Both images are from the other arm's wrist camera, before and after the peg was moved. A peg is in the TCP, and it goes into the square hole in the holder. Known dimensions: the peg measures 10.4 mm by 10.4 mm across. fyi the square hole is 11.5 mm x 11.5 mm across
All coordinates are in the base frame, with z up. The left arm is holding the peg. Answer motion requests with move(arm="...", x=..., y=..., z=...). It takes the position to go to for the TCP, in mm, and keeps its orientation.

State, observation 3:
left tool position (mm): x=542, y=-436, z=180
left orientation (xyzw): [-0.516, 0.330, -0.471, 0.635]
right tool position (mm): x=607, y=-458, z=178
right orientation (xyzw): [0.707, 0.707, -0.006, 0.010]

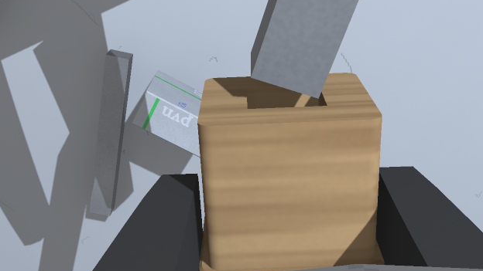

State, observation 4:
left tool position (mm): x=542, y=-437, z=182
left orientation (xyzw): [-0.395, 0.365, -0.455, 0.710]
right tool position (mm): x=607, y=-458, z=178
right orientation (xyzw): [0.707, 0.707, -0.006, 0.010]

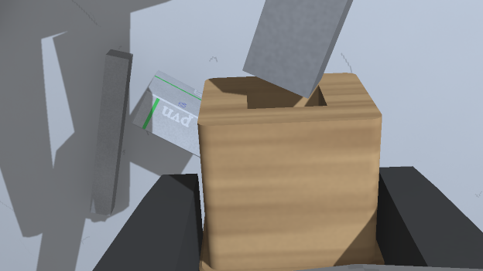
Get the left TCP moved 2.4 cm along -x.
move(arm="left", x=518, y=-437, z=182)
